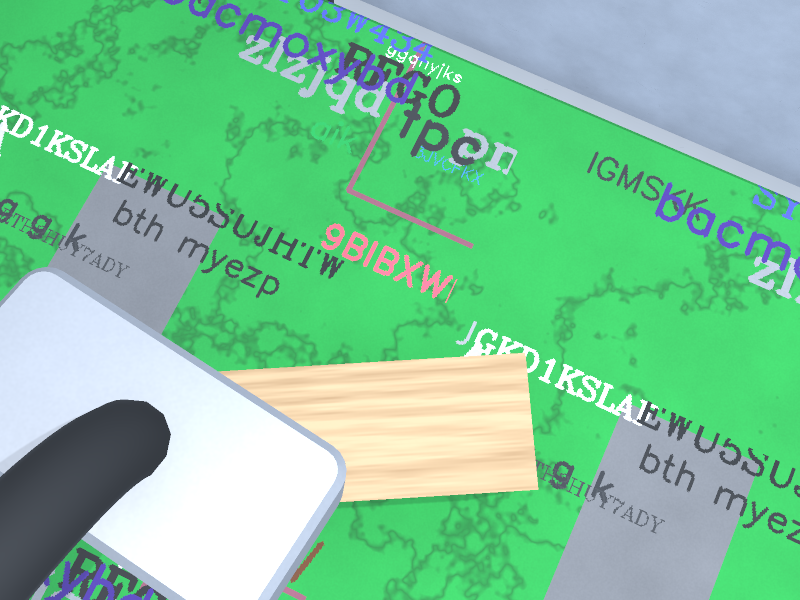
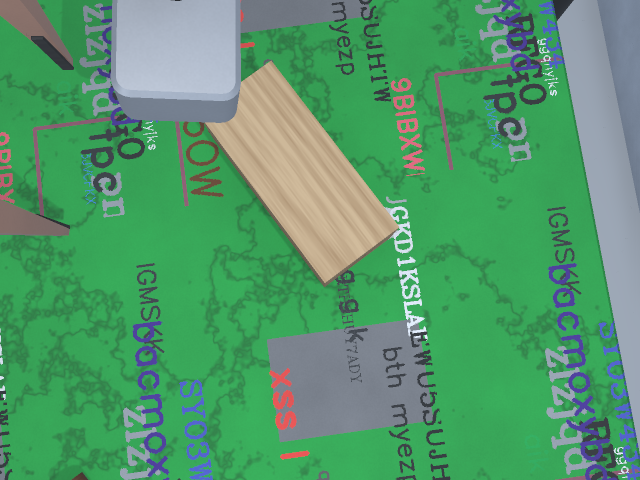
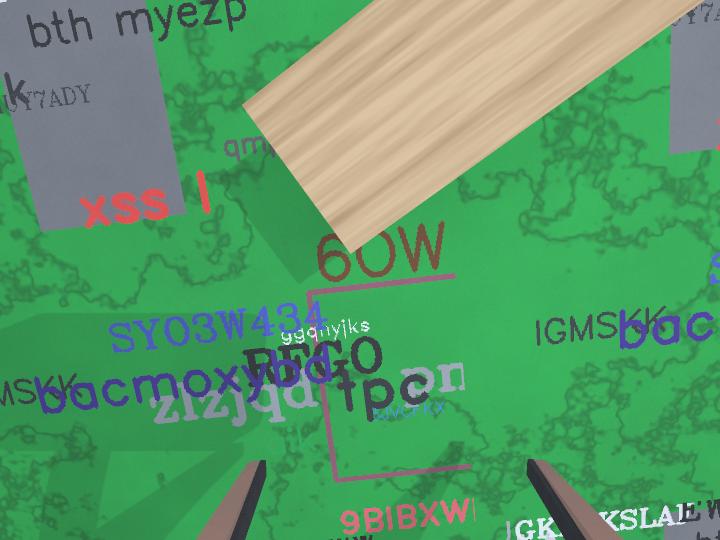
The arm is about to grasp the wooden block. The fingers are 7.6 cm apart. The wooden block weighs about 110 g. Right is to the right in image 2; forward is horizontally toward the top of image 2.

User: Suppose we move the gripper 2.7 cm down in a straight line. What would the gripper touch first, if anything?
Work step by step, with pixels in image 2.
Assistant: Path of the gripper's tip: [66, 146] to [87, 160]
Height above the table: 3.5 cm to 0.8 cm
Nothing is in the way.
Answer: Nothing
